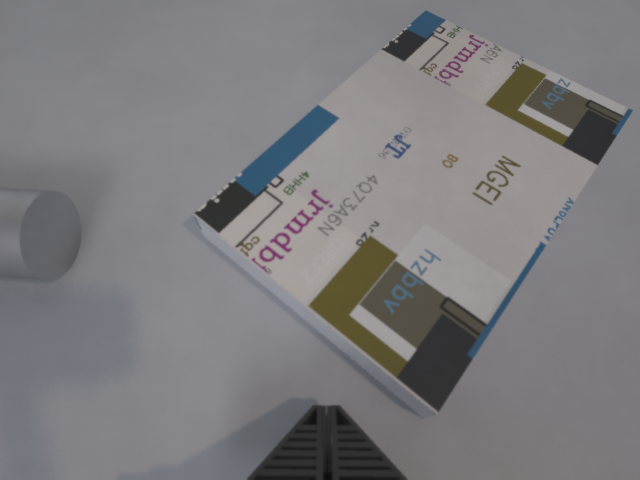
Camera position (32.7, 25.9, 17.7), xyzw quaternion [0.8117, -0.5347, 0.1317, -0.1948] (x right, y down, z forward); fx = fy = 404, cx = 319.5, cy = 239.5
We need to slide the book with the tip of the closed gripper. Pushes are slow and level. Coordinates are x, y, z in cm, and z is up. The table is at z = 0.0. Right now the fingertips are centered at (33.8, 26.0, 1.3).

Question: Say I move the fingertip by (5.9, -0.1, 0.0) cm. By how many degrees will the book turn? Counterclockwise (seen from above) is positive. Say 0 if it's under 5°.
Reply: 0
